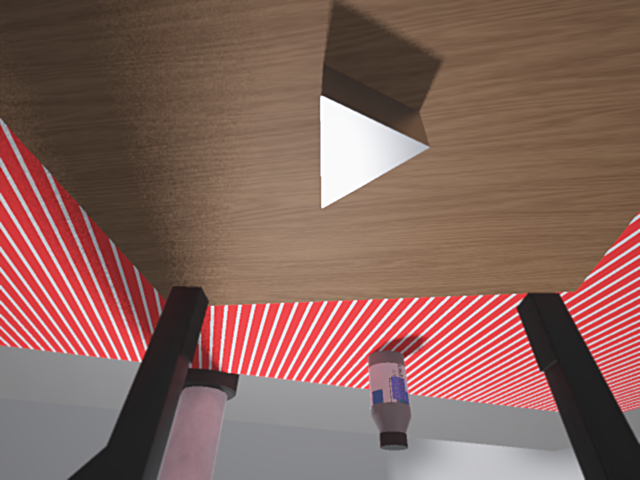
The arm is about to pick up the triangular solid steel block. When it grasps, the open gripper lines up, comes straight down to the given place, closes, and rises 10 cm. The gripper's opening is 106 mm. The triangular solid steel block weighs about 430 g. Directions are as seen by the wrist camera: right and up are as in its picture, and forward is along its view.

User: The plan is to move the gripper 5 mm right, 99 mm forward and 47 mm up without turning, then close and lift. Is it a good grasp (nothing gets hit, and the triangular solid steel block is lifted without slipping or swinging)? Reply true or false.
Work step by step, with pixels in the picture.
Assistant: Open fingertips: [266, 194] and [437, 195]
Their height above the table: 13 mm
Way in: clear.
Between the pads: nothing. They close 3 mm to the side of it.
Answer: false

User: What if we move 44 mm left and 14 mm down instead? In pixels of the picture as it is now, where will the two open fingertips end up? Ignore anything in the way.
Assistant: [75, 334] and [387, 341]

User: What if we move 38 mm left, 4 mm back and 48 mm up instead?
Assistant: [89, 151] and [411, 152]

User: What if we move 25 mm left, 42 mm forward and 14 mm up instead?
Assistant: [181, 249] and [412, 253]
